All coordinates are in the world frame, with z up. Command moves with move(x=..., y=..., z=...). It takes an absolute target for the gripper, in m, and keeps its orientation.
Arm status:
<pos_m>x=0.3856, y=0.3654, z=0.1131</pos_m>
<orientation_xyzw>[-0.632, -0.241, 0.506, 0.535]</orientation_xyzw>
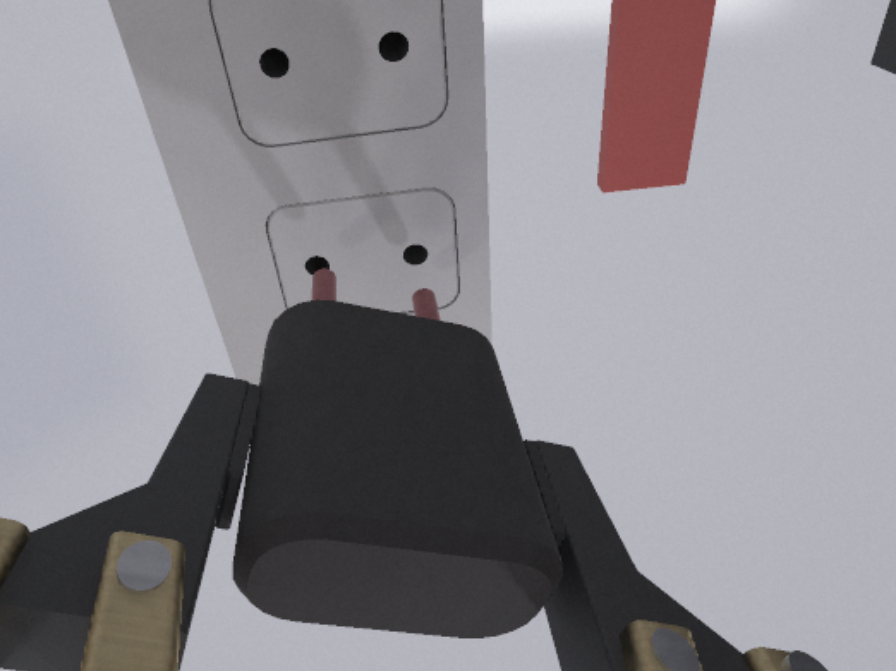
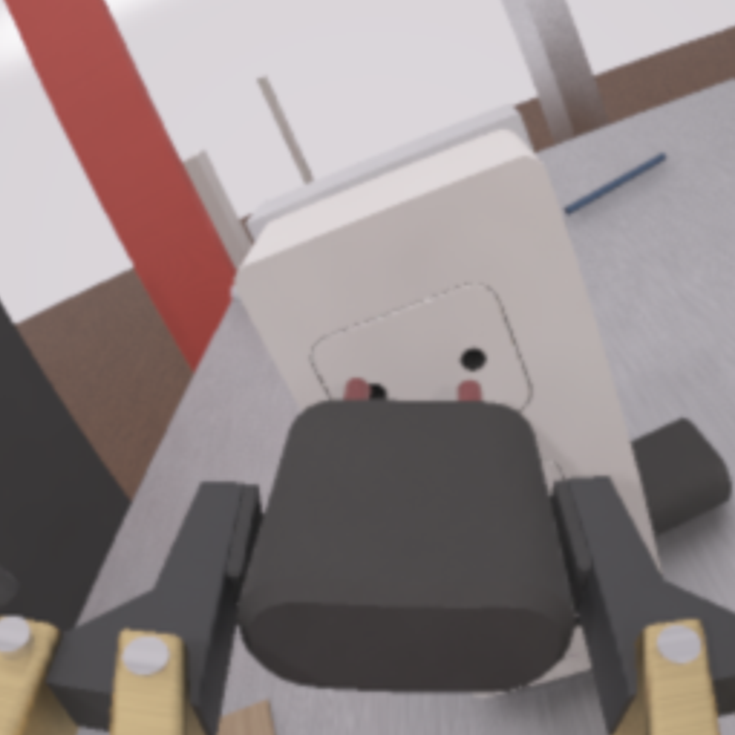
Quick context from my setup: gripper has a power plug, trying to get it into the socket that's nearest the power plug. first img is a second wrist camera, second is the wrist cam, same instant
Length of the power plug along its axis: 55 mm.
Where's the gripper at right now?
x=0.3856, y=0.3654, z=0.1131
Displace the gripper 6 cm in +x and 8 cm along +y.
move(x=0.4456, y=0.4454, z=0.1131)
